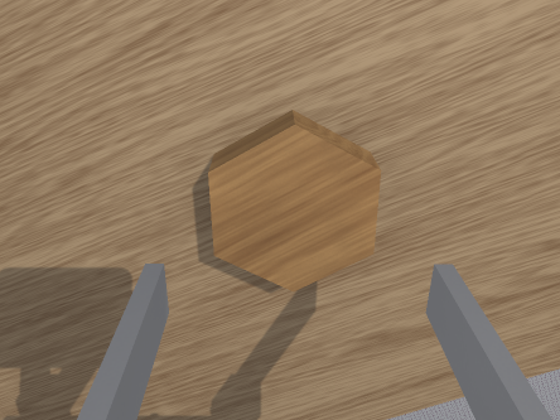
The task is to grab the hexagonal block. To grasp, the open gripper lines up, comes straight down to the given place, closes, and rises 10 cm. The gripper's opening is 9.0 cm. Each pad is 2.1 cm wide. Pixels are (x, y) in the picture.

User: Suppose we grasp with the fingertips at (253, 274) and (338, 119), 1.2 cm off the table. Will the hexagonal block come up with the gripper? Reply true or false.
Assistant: true
